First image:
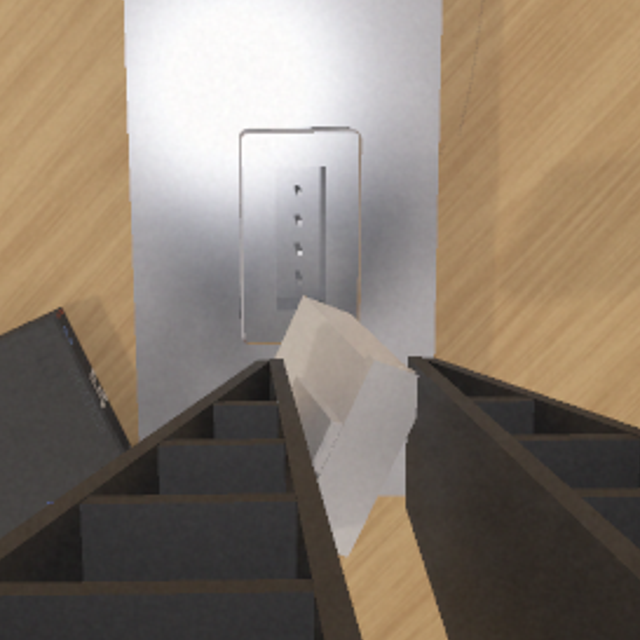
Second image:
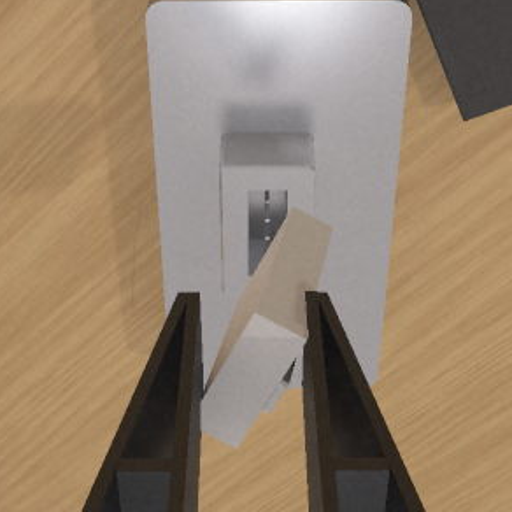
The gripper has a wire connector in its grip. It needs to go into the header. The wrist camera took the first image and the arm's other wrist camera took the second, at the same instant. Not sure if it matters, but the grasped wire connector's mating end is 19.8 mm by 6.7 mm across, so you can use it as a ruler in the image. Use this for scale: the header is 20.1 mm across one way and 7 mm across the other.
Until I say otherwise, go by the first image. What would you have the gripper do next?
Tilt the wire connector's rear end 13 degrees to the left and 7 degrees toward the top of the picture, pivoting on its leading end. Twist it 24 degrees anticlockwise, as seen from its rear end. Move the wire connector 1.9 mm to the right and 14.2 mm toward the top of the picture. Then guide it straight in.
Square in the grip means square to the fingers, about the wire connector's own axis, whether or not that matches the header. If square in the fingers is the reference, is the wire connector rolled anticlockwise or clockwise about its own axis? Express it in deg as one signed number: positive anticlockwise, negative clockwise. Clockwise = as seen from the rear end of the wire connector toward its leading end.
-25
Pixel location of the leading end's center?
(293, 375)
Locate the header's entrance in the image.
(300, 239)
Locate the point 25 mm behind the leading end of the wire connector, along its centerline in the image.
(355, 454)
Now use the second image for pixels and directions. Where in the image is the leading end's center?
(284, 263)
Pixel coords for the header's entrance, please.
(267, 234)
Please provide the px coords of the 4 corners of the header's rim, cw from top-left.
(248, 190), (287, 190), (285, 276), (248, 276)
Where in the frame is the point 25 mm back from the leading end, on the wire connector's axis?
(248, 373)
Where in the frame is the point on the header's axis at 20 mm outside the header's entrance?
(269, 314)
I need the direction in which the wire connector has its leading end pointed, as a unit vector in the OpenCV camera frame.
[0.21, -0.40, 0.89]
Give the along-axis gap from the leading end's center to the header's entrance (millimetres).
23.6 mm
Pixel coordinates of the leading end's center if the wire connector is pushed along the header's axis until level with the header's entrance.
(280, 171)
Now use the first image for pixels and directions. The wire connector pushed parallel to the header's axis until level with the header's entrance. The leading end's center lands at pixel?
(285, 338)
